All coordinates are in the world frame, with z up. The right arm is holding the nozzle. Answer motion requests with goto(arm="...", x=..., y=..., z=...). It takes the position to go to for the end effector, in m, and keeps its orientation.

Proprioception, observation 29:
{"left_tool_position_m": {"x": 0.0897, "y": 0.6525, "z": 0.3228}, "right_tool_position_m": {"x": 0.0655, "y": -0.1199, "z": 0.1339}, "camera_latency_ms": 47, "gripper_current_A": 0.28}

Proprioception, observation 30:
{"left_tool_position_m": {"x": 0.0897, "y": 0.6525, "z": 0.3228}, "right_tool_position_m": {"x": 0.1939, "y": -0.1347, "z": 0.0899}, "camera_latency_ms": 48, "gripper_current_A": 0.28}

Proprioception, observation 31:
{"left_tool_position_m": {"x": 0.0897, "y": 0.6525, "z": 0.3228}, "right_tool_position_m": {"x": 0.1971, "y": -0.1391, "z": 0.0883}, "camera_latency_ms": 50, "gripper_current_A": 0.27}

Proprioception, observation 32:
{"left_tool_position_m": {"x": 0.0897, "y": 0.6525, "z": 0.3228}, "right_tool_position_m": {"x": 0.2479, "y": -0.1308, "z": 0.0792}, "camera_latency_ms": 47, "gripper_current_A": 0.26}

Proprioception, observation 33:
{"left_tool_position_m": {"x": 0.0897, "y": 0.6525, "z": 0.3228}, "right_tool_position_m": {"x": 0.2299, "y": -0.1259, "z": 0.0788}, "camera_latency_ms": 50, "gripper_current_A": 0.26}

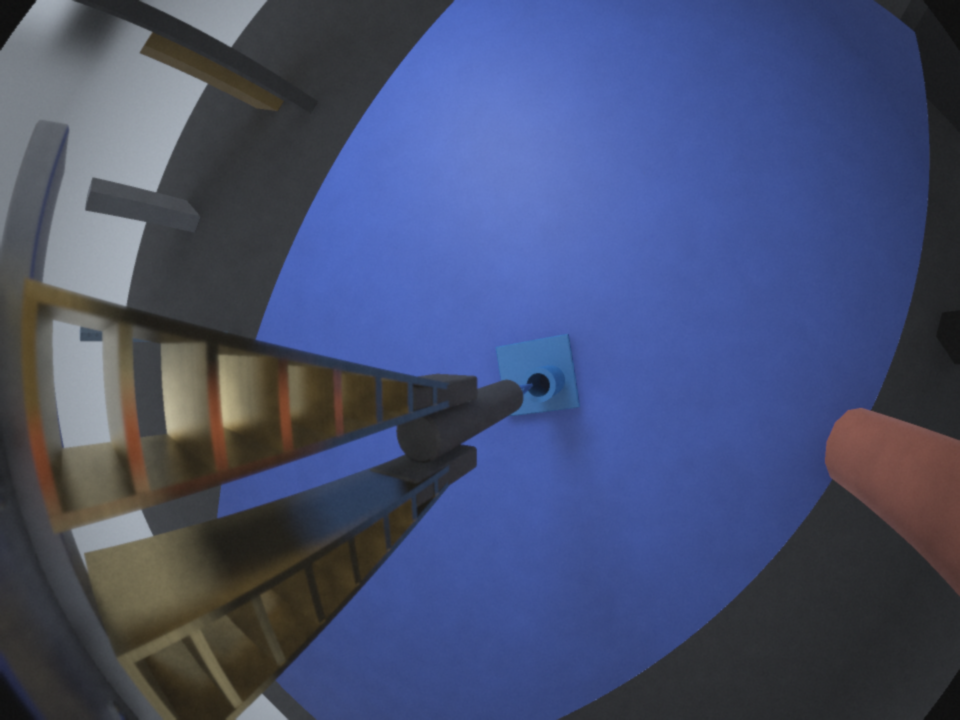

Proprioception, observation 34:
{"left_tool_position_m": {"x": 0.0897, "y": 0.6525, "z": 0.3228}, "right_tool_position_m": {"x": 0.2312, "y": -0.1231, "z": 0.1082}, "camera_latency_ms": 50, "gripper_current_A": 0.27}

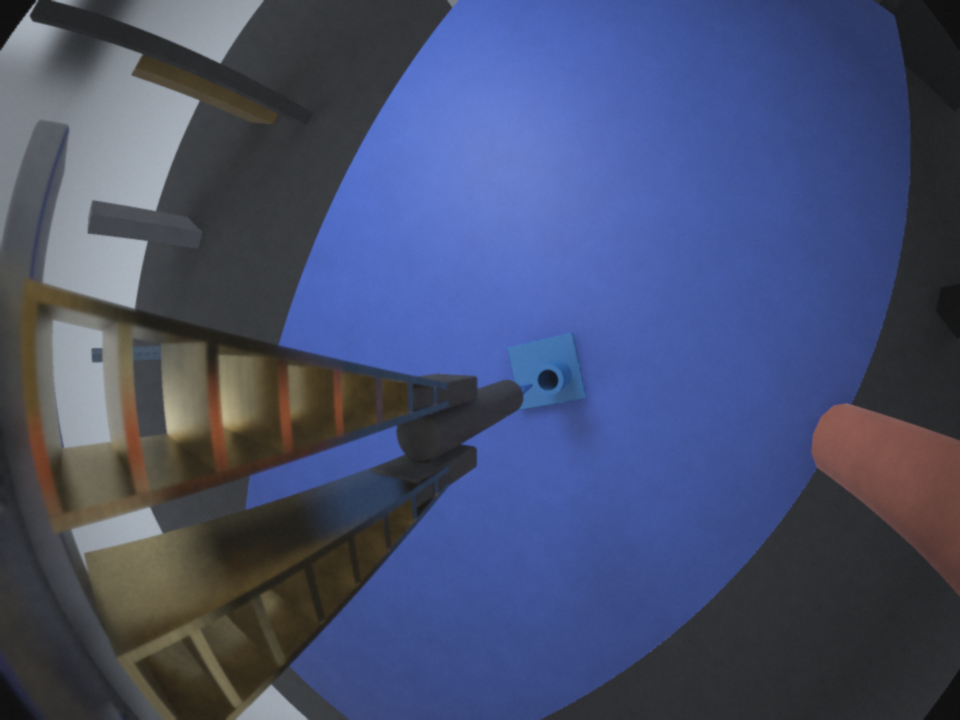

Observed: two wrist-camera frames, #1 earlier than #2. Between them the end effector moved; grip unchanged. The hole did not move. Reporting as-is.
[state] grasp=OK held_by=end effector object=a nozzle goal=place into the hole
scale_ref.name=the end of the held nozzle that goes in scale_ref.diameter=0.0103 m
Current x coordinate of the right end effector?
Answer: 0.2312

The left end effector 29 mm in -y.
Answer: goto(arm="left", x=0.0897, y=0.6235, z=0.3228)
